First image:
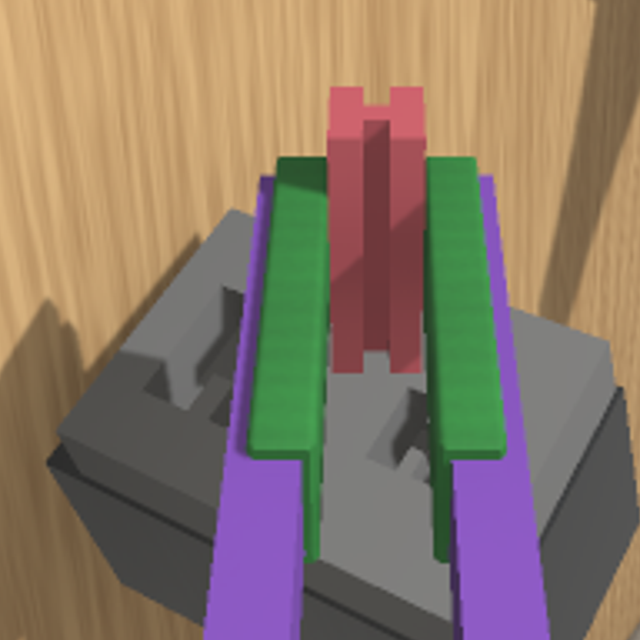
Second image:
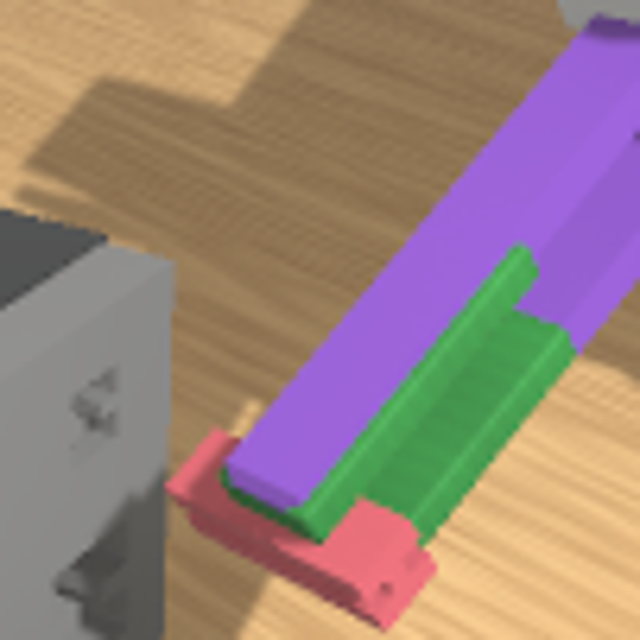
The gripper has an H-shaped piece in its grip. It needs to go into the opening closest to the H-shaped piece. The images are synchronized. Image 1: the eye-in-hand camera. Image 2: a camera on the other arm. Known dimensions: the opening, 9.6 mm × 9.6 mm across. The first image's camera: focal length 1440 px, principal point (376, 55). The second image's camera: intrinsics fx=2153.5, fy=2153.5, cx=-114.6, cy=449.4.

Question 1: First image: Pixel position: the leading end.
(376, 343)
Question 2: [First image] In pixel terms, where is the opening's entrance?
(425, 437)
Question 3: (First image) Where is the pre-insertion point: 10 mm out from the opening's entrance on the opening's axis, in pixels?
(409, 384)
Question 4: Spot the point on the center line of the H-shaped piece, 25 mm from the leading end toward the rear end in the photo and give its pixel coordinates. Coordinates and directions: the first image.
(376, 137)
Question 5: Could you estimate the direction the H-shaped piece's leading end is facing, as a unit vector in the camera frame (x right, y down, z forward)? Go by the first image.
[0.00, 0.87, 0.50]
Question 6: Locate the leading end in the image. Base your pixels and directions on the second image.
(206, 480)
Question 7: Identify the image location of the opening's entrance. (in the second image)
(94, 417)
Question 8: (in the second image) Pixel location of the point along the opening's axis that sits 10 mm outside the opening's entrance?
(170, 441)
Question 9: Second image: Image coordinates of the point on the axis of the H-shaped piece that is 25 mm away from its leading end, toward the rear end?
(377, 567)
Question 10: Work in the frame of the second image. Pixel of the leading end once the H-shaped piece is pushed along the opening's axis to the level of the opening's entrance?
(92, 443)
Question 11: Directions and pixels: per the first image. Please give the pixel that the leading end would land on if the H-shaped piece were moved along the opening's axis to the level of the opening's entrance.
(401, 423)
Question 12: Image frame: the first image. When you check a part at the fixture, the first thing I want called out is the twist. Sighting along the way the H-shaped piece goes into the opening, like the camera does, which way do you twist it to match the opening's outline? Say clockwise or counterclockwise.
clockwise
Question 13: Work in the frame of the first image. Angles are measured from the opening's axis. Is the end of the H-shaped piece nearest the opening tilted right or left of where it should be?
left
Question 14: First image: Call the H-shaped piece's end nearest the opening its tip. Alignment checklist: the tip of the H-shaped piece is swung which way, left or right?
left
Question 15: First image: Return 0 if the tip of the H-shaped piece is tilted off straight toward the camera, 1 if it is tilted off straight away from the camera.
0
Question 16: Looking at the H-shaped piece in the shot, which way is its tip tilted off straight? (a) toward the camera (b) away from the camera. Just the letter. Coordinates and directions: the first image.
a
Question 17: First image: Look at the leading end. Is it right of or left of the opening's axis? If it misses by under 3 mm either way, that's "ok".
ok
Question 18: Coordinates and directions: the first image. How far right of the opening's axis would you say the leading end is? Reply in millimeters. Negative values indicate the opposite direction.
-2.0
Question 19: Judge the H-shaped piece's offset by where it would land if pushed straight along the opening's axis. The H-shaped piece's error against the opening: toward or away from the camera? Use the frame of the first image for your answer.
Away
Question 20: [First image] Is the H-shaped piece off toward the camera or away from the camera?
away from the camera
